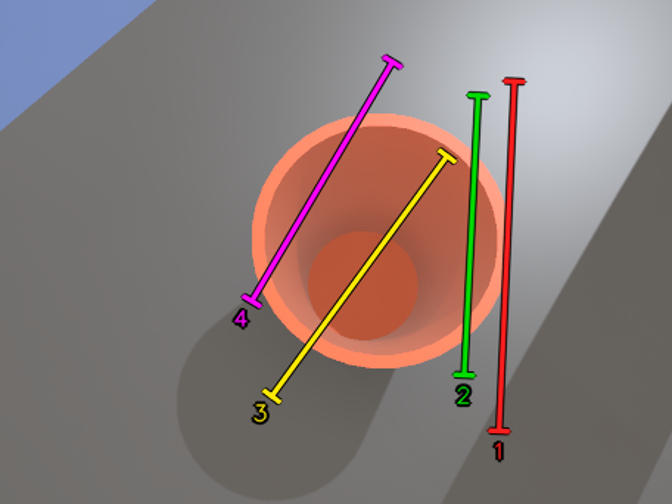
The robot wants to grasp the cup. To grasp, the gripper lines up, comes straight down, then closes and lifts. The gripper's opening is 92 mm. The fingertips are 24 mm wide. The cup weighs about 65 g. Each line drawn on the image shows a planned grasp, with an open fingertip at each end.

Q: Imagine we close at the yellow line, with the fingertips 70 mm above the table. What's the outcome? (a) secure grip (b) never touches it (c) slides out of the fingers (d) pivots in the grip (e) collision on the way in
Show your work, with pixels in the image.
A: Open fingertips: [271, 396] and [447, 156]
Way in: clear.
The fingers overlap it by 35 mm from their tips.
Width at the pads: 66 mm
Once gripped, the pads press on it head-on.
Weight: about 65 g
Center of mass: [369, 267], 1 mm horizontally from the middle of where it's gripped
The pads can hold that.
Answer: a
